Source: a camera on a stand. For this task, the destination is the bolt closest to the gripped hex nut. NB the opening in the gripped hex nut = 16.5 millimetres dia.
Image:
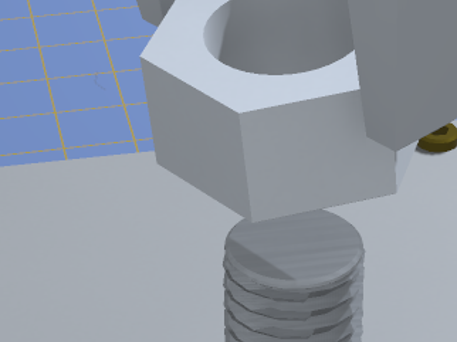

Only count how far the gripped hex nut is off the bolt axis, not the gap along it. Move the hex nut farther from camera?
Yes

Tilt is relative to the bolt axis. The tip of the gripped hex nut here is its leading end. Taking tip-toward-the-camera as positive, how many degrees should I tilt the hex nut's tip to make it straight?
5 degrees

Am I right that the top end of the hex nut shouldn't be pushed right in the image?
No

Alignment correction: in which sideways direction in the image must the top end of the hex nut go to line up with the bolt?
Right

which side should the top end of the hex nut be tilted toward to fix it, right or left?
right
